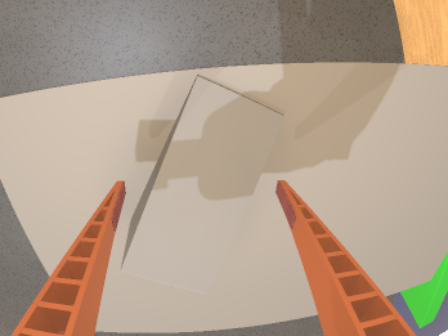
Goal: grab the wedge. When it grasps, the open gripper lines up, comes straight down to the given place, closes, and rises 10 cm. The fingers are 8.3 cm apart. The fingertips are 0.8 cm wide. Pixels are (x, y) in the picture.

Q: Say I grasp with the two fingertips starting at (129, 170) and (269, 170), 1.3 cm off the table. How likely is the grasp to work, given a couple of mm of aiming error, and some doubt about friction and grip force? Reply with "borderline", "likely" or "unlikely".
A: borderline
